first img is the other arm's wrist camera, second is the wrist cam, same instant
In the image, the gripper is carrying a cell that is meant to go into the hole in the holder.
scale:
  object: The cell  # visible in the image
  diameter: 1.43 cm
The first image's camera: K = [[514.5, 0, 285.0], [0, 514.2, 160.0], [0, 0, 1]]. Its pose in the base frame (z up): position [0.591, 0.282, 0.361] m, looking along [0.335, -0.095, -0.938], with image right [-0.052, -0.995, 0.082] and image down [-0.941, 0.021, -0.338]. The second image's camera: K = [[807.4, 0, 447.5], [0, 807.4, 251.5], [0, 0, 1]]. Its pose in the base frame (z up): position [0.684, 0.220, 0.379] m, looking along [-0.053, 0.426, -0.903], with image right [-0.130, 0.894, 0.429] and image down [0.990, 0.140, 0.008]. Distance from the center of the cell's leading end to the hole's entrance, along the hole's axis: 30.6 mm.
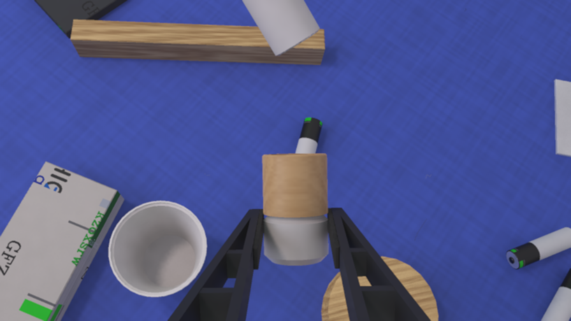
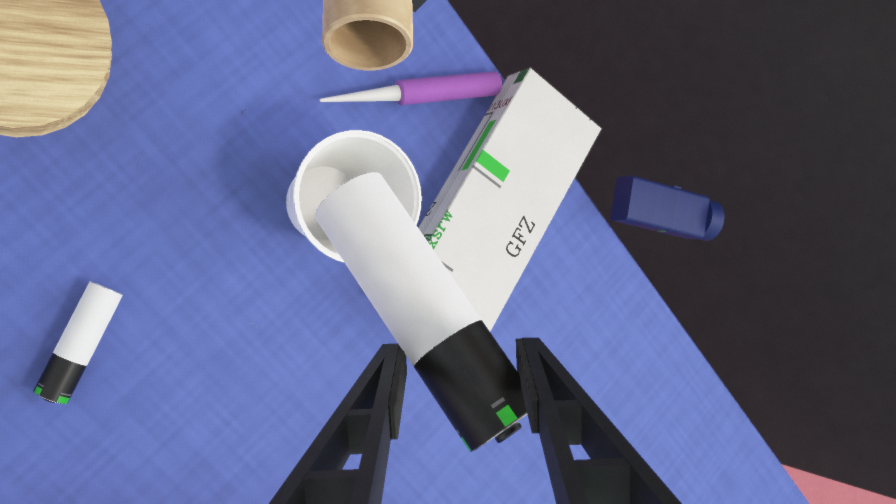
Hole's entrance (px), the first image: [294, 154]
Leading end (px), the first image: [298, 43]
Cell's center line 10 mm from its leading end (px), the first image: [279, 11]
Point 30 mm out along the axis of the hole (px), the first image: [292, 42]
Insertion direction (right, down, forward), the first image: [0.02, 1.00, 0.03]
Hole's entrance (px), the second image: [367, 44]
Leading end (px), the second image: [347, 195]
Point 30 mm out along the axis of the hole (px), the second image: [367, 183]
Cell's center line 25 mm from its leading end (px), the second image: [423, 308]
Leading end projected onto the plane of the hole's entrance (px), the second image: [349, 55]
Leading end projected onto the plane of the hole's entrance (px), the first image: [300, 153]
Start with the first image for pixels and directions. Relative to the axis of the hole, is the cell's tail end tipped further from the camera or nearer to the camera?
Nearer
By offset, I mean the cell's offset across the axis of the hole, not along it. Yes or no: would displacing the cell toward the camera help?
Yes
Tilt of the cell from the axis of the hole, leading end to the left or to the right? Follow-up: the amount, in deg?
30° right
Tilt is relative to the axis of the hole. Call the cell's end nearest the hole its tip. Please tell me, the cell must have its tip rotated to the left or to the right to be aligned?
To the left.
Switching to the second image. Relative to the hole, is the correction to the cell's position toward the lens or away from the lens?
Toward the lens
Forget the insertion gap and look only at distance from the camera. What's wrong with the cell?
Too far from the camera.
